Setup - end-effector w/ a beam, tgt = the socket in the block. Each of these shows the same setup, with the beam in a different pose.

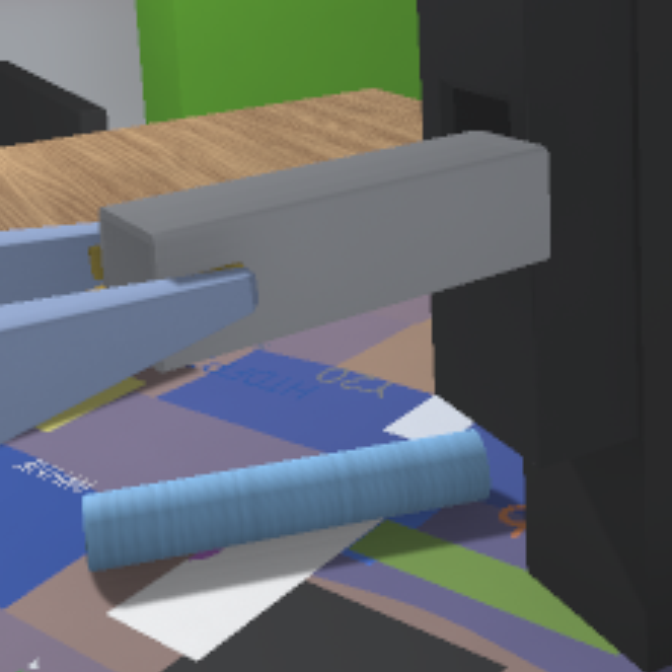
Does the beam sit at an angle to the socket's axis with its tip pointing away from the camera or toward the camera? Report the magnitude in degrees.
Away, 6.8°
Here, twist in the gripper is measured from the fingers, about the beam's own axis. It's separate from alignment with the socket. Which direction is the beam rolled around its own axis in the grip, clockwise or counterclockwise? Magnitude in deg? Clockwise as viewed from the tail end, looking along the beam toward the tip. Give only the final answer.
0.0°
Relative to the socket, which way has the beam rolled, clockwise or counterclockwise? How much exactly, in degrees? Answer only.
0.0°

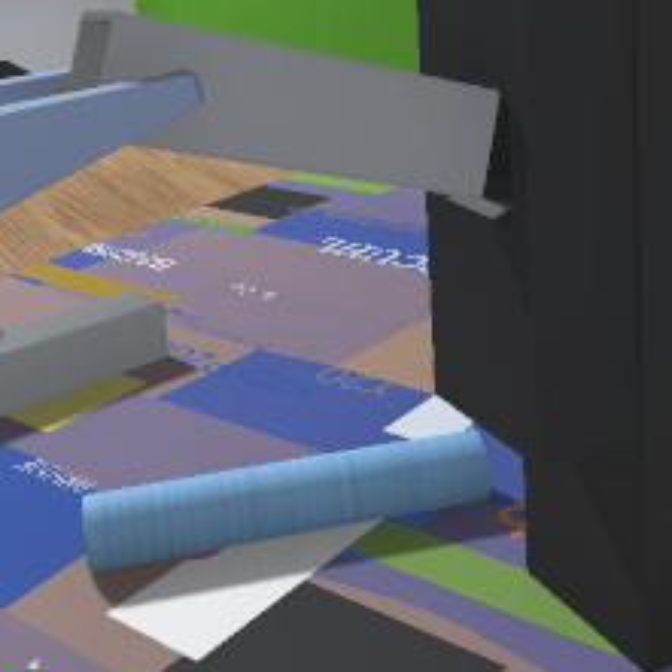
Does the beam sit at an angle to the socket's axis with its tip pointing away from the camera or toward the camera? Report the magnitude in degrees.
Away, 4.7°
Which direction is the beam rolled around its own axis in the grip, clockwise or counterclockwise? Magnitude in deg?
Counterclockwise, 2.2°
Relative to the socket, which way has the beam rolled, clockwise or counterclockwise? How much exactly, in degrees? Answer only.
Counterclockwise, 5.0°

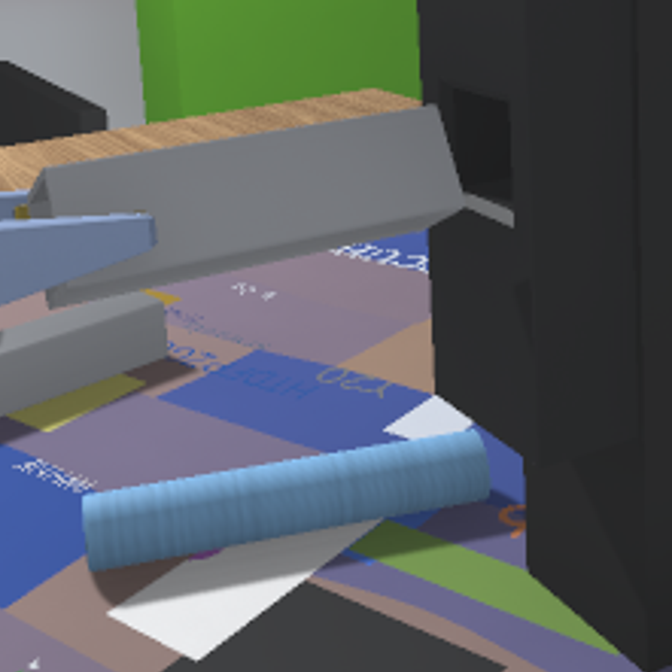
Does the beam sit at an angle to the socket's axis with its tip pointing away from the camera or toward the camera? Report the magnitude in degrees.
0.0°
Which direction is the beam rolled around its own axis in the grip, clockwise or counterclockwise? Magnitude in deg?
Counterclockwise, 22.1°
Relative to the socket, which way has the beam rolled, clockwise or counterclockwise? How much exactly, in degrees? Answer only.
Counterclockwise, 27.8°

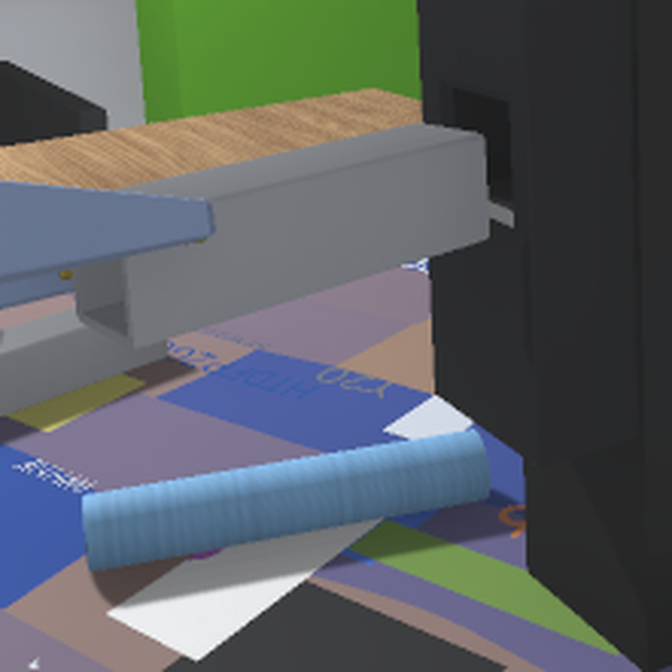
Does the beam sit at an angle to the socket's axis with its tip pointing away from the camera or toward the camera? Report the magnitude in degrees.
Away, 10.1°
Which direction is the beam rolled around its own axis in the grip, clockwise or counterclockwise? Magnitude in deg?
Clockwise, 23.6°
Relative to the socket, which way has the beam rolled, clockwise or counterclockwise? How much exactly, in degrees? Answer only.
Counterclockwise, 1.5°

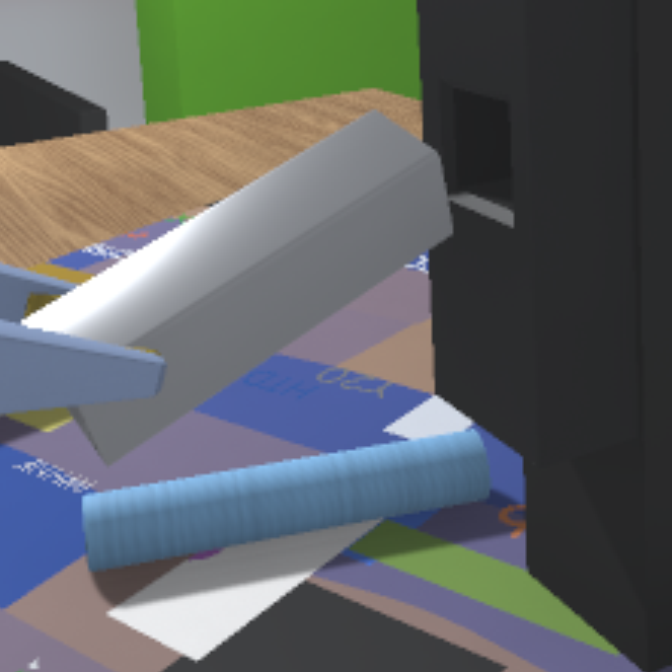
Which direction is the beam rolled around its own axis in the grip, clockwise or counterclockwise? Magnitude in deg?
Clockwise, 19.7°
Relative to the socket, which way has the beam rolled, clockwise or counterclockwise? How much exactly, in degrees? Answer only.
Clockwise, 18.0°

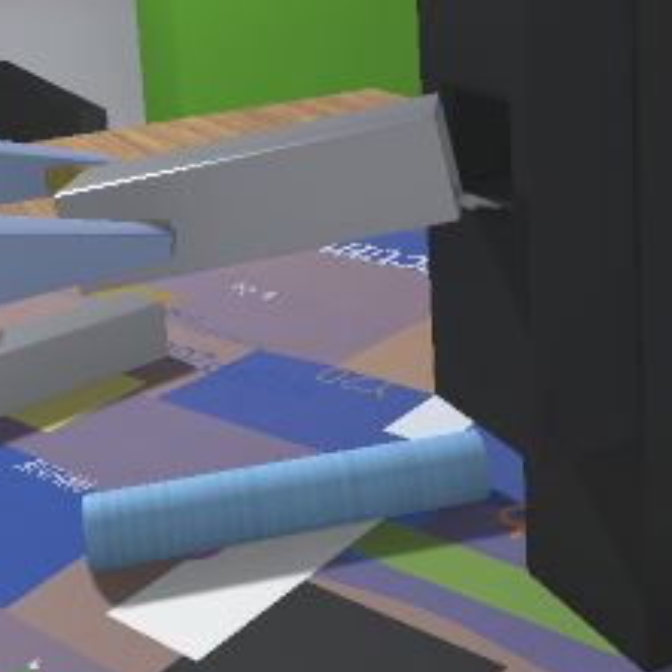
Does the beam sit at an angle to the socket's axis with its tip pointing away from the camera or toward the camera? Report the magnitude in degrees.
Toward, 34.9°
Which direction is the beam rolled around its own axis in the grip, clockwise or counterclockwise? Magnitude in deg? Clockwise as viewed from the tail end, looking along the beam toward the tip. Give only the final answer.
Counterclockwise, 15.8°
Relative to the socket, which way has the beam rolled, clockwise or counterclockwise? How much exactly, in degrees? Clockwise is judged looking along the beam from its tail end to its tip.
Counterclockwise, 2.2°

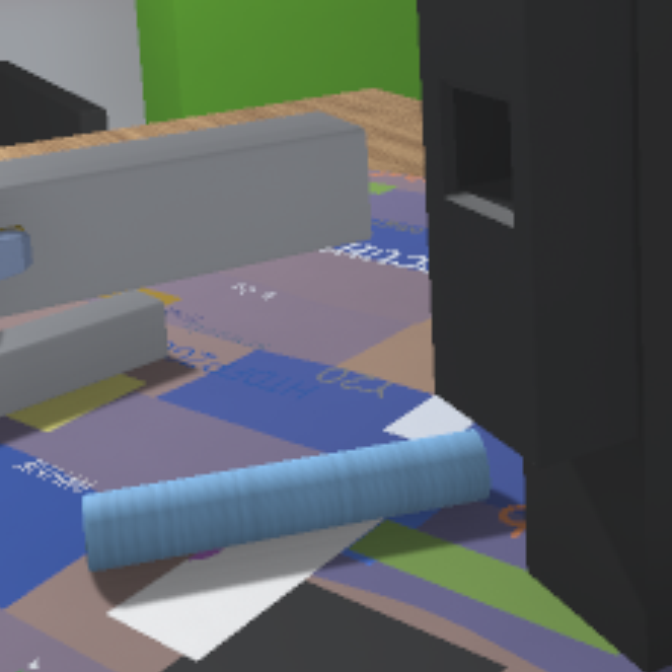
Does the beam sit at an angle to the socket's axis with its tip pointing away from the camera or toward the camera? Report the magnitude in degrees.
0.0°
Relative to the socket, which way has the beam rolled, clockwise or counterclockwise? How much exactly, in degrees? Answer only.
0.0°

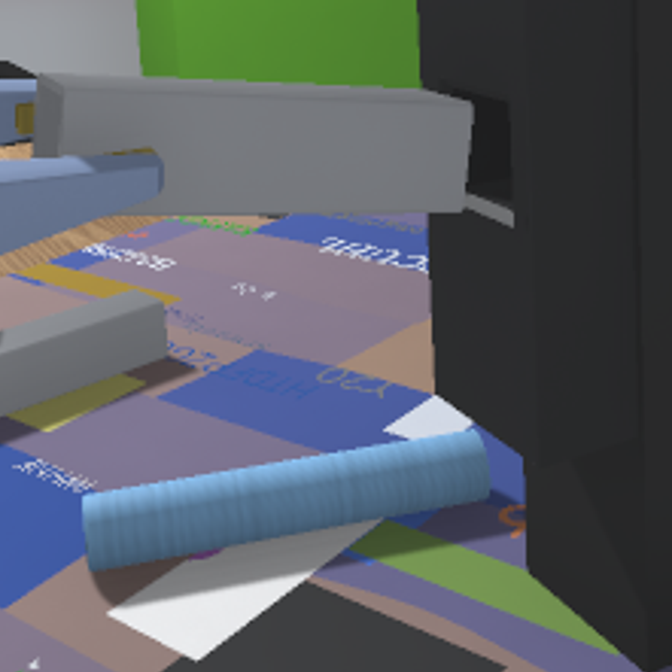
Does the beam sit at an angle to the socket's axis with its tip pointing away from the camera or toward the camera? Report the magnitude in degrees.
Away, 2.1°
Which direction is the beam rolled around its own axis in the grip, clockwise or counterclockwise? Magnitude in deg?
Counterclockwise, 13.1°
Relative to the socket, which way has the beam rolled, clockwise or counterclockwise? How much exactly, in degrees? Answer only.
Counterclockwise, 0.4°
